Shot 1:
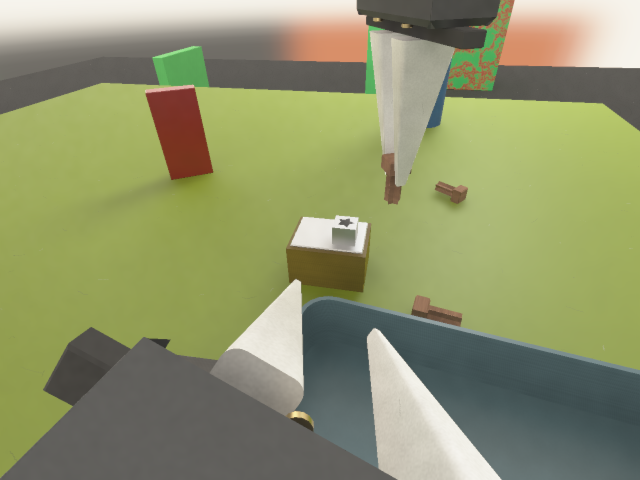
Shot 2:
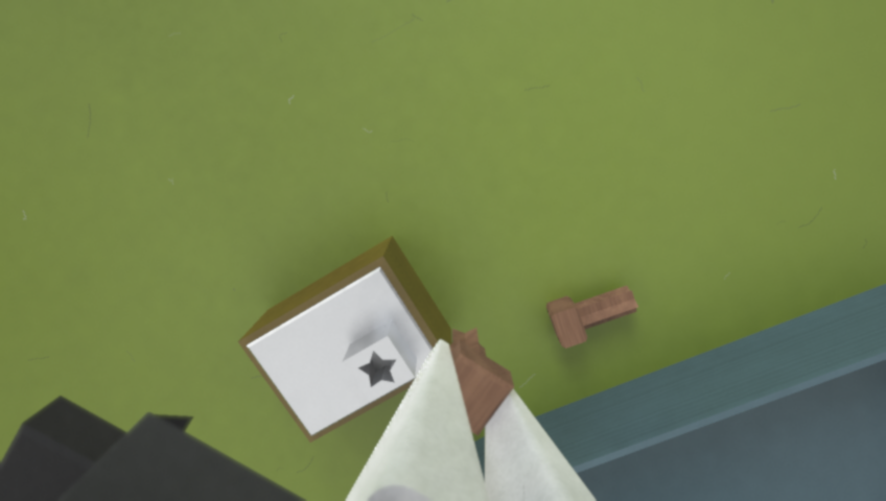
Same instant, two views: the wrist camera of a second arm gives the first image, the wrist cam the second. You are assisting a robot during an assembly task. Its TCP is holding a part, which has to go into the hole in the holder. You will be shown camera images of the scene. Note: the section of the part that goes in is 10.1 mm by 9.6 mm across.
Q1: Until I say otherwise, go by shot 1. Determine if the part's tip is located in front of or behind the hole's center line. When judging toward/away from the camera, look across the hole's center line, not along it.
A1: in front

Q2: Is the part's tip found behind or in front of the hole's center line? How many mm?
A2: in front, 1.1 mm

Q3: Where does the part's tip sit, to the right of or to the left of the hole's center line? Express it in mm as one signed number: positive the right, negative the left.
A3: 29.5

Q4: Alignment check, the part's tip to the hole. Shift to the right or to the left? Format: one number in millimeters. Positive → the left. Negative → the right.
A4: 29.5

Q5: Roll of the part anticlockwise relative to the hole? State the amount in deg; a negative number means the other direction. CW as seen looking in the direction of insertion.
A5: 26

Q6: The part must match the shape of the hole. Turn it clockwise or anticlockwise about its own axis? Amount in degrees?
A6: clockwise, 26°
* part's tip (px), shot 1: (392, 201)
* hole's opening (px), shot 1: (345, 222)
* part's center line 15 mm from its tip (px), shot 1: (394, 179)
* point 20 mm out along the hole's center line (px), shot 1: (346, 196)
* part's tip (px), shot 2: (465, 343)
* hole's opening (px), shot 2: (378, 369)
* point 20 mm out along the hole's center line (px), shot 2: (369, 401)
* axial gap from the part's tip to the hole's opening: 19.0 mm
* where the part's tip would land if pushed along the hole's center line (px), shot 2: (463, 318)
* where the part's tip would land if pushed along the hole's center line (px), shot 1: (389, 225)
